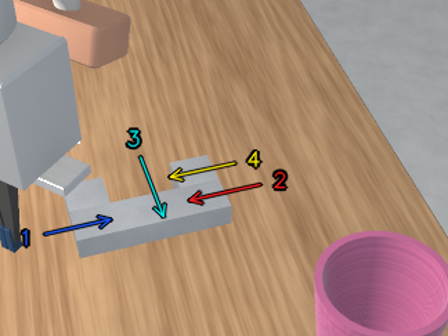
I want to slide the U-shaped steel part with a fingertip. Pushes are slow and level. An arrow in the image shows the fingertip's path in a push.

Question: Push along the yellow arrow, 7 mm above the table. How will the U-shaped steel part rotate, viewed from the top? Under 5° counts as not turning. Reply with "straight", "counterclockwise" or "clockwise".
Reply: counterclockwise
